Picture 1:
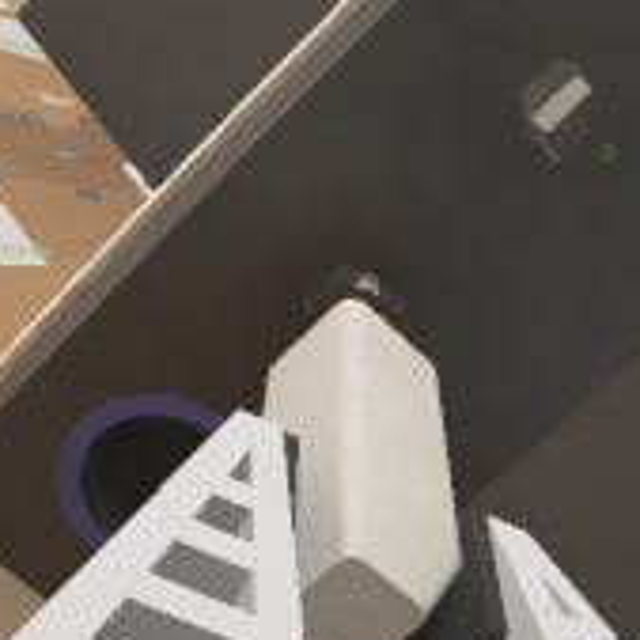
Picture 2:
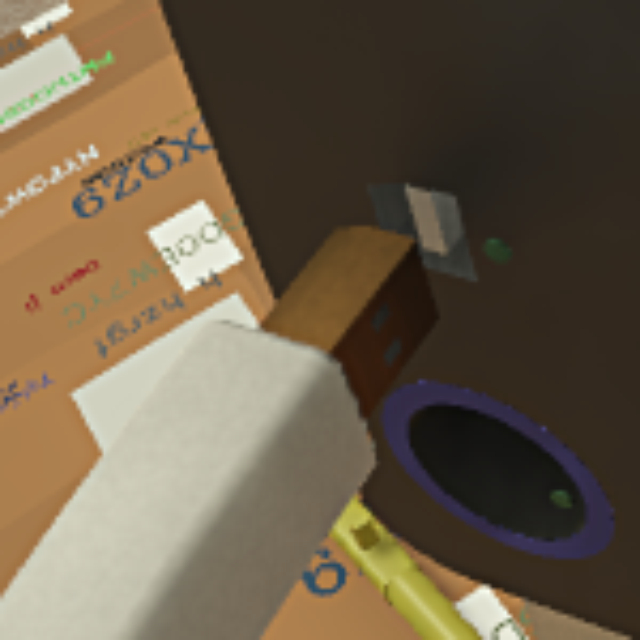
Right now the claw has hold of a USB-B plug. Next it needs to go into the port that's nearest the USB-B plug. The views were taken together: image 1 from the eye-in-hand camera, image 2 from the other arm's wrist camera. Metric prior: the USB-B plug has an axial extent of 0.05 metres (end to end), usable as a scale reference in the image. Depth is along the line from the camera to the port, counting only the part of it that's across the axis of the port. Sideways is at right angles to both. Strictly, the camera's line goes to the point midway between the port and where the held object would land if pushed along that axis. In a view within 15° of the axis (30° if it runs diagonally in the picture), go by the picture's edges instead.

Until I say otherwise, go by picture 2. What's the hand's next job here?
It's lined up and straight, so slide it straight in.
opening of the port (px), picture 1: [349, 308]
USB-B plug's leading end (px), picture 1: [352, 322]
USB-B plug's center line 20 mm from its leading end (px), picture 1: [352, 414]
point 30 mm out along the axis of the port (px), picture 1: [351, 449]
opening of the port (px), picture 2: [420, 228]
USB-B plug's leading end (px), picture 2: [388, 265]
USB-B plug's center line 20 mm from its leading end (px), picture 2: [229, 479]
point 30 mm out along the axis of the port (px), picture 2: [184, 550]
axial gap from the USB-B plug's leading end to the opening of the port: 4.3 mm
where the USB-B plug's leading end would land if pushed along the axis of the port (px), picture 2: [419, 224]
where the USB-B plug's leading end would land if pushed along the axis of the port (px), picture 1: [351, 306]
